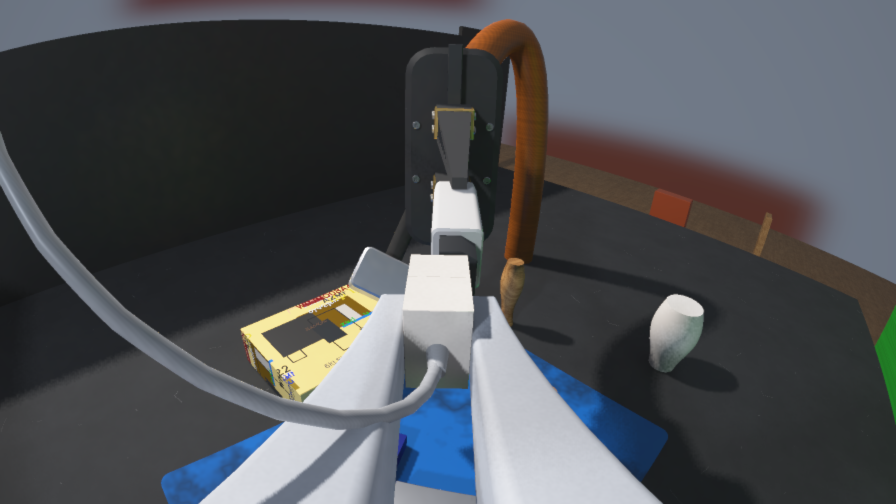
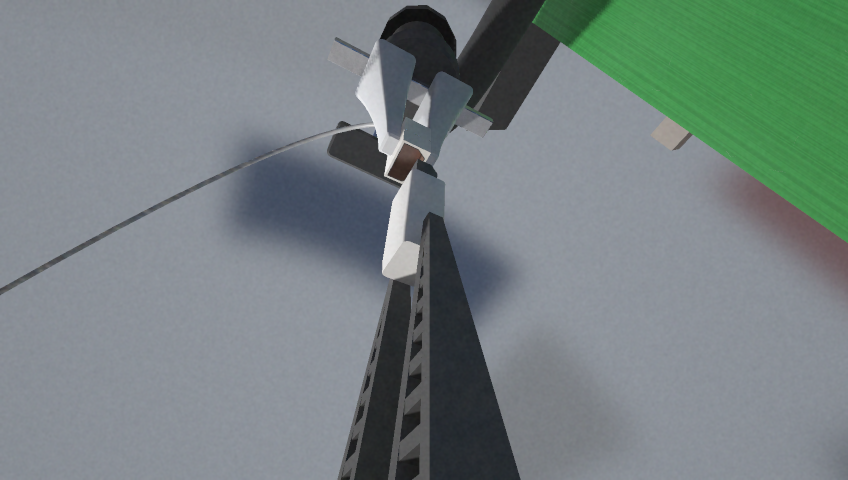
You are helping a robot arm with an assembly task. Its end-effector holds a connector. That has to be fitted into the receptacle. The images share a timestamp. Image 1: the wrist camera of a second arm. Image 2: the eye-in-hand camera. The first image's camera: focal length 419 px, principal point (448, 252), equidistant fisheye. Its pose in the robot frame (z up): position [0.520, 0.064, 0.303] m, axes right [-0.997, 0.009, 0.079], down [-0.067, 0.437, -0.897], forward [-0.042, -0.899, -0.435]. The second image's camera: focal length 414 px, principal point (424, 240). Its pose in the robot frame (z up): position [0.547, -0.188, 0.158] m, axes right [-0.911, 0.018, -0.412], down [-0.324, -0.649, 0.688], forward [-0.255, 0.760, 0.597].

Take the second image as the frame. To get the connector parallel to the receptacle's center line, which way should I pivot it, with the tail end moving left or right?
Right
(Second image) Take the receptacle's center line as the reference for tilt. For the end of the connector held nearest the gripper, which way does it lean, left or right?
left
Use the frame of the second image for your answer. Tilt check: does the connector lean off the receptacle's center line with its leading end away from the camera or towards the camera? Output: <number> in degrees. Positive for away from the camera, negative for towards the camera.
-5
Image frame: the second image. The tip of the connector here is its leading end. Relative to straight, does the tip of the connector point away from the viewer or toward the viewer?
toward
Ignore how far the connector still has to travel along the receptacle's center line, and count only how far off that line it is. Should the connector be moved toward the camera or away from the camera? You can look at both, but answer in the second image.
away from the camera
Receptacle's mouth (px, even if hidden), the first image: (438, 291)
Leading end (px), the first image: (457, 278)
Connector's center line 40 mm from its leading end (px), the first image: (454, 216)
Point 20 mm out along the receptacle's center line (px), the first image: (439, 256)
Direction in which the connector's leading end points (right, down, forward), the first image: [0.00, 0.51, -0.86]
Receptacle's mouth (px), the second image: (407, 164)
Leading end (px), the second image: (419, 178)
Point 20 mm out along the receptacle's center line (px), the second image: (404, 189)
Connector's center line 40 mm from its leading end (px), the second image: (413, 245)
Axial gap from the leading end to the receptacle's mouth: 12.3 mm
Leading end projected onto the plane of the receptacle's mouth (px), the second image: (420, 164)
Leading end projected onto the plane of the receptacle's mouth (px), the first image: (458, 302)
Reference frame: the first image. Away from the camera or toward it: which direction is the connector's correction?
Toward the camera.
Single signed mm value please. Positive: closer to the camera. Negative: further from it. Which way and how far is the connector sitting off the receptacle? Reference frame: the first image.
-3.3
